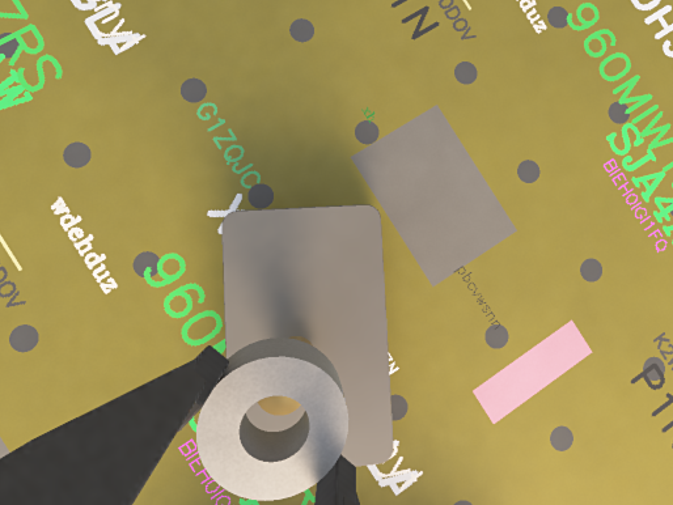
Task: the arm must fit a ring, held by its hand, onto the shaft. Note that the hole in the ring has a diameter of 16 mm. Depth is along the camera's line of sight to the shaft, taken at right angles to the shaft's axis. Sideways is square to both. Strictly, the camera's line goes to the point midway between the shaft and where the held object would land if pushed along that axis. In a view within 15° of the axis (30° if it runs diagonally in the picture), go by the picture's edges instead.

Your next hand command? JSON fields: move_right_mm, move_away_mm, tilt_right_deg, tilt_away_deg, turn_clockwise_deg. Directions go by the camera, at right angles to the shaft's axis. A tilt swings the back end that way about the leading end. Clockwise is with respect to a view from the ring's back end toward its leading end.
{"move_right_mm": -0.2, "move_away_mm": -0.8, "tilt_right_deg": -9, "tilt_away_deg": -5, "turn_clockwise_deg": 0}
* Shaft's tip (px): x=280, y=389
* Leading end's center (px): x=276, y=402
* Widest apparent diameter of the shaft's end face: 53 px
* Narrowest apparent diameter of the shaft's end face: 50 px
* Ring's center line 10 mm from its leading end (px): x=275, y=419
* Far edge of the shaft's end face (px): x=270, y=414
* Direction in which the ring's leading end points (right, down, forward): [-0.22, -0.06, 0.97]
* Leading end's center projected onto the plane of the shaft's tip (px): x=280, y=392
